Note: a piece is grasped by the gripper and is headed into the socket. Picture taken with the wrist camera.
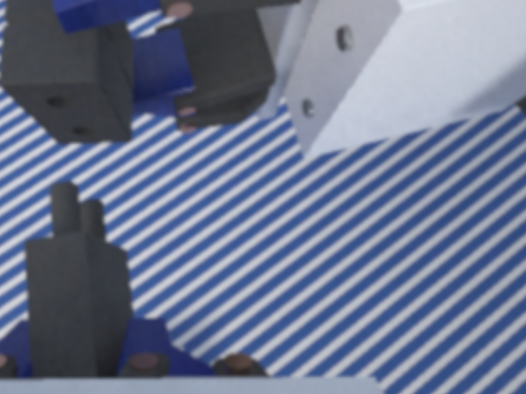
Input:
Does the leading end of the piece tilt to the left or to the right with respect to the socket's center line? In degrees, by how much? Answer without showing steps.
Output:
6.9° left

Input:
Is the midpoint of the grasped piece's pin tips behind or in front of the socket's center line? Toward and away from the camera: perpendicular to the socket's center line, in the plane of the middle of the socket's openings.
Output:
Behind

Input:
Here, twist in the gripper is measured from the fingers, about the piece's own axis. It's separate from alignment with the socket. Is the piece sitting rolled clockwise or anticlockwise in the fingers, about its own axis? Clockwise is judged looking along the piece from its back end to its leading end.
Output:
Anticlockwise

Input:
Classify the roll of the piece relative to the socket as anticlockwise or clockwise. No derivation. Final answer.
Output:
Anticlockwise

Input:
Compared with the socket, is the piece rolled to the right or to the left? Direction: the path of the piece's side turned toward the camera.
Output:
Left
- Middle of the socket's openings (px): (74, 118)
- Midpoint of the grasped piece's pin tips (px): (78, 193)
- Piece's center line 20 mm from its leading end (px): (85, 286)
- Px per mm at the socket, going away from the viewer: 1.6
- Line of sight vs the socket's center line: 69.7°
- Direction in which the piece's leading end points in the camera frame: [-0.14, -0.95, 0.28]

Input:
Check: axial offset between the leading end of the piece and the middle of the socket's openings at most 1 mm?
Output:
No
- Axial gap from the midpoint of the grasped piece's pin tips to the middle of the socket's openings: 15.7 mm
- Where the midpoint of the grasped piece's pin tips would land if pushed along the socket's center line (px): (81, 125)
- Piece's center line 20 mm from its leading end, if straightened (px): (74, 287)
